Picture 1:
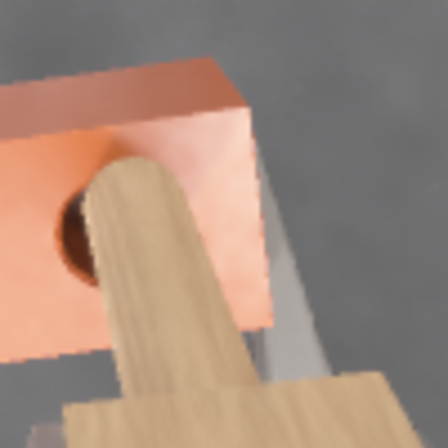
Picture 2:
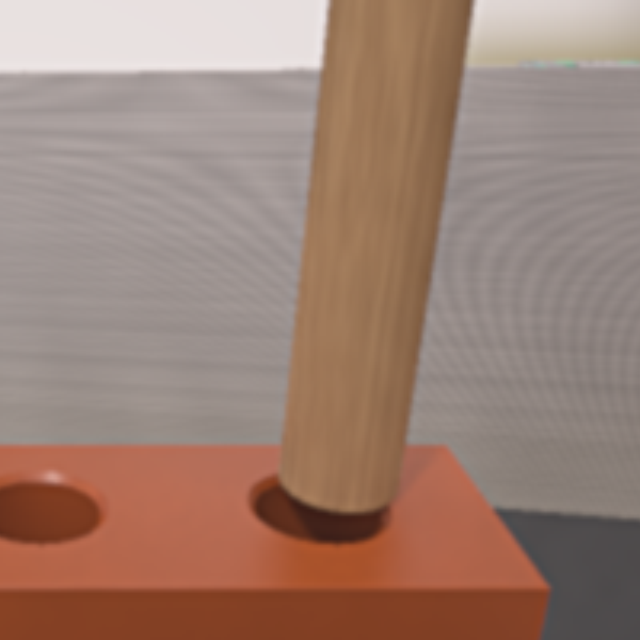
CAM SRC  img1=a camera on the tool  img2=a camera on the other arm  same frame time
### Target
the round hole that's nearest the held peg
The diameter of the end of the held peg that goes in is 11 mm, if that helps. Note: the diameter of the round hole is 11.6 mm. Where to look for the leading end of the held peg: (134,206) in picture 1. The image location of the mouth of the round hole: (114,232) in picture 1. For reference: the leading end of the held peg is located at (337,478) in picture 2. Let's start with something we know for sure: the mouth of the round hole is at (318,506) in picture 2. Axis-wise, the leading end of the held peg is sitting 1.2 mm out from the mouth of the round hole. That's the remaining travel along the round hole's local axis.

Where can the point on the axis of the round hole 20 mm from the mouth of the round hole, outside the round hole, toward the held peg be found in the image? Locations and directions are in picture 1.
(134,294)
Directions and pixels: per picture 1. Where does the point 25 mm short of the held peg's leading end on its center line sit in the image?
(162,296)
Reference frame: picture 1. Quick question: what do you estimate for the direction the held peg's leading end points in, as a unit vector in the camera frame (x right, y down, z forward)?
[0.00, -0.24, 0.97]
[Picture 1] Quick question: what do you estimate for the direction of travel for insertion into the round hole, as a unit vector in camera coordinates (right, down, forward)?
[0.00, -0.19, 0.98]
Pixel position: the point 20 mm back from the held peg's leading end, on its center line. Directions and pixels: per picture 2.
(363,284)
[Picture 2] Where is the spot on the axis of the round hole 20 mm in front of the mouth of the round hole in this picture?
(342,304)
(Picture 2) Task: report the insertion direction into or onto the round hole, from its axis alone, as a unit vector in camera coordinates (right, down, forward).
[0.00, 0.92, 0.38]
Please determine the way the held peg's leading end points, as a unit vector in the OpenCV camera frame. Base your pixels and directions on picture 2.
[0.01, 0.90, 0.43]
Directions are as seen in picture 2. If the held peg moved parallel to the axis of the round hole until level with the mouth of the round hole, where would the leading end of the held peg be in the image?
(336,489)
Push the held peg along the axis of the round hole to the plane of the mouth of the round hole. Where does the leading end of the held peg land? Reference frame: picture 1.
(133,203)
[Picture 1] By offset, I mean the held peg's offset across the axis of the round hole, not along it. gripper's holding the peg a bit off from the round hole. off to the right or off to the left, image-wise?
to the right
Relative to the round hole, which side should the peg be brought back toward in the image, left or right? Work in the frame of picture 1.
Left
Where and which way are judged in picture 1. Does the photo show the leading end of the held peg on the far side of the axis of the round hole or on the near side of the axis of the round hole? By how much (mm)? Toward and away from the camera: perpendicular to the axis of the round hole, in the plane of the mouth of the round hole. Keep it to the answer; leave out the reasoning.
2 mm to the near side
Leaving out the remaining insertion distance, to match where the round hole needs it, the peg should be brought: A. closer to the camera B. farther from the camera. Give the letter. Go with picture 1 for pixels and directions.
B
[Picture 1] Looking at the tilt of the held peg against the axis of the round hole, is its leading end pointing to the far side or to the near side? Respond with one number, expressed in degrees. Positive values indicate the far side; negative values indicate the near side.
-2.8
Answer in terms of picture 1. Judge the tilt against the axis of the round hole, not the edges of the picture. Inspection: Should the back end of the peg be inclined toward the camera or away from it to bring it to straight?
The back end should be inclined 2.8° toward the camera.
